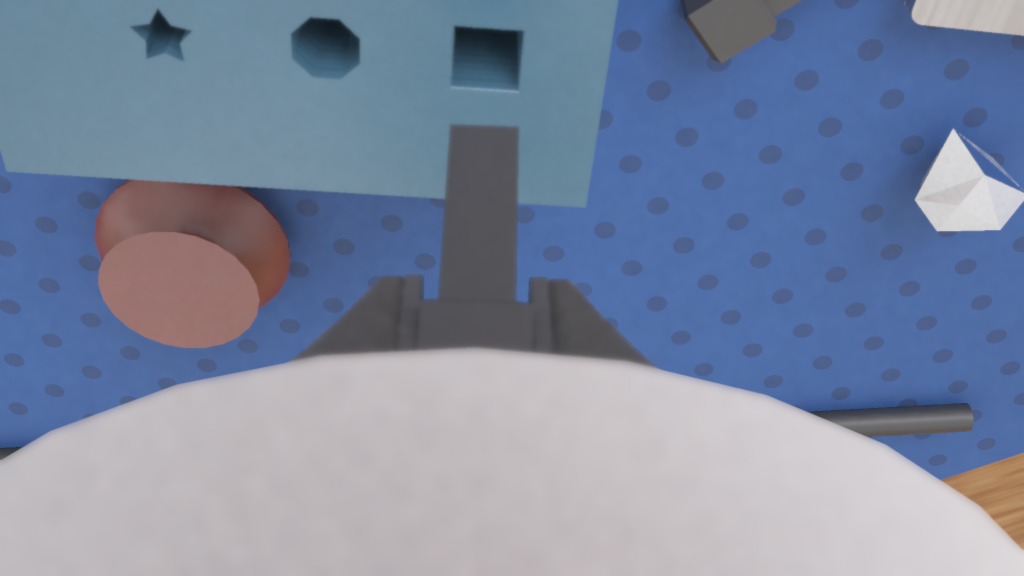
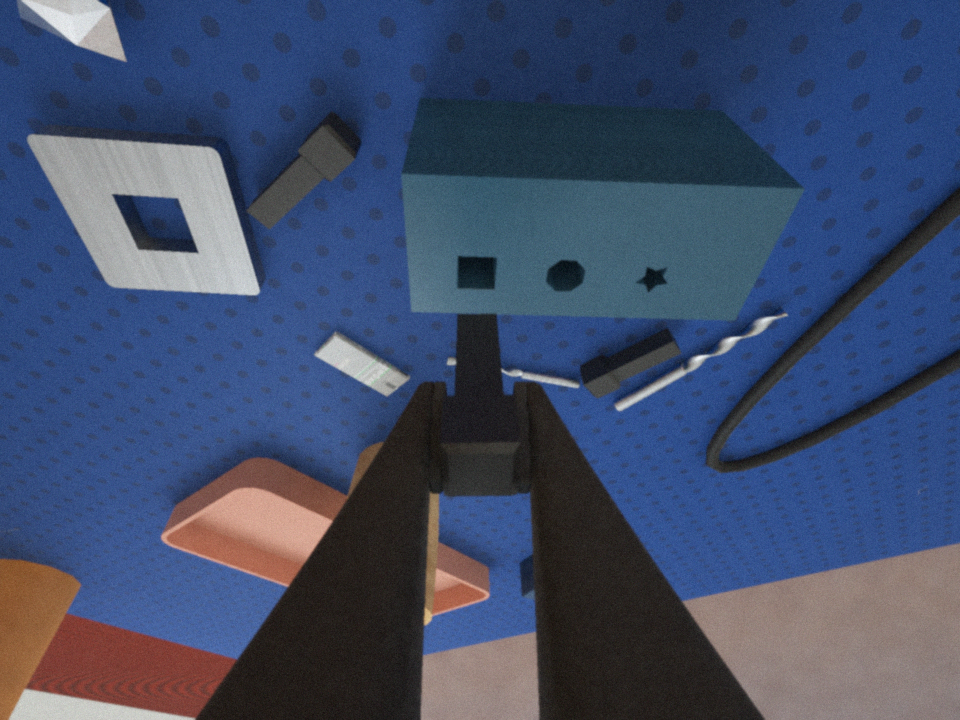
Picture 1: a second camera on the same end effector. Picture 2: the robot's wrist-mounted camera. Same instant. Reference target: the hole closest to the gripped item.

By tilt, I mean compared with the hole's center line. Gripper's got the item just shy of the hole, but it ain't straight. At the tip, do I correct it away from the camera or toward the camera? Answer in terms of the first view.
Away
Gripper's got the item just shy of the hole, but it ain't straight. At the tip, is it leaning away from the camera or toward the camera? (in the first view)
Toward
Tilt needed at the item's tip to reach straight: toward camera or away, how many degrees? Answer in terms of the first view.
Away, 9°
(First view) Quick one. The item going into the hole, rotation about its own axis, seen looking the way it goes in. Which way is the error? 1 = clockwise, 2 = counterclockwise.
2
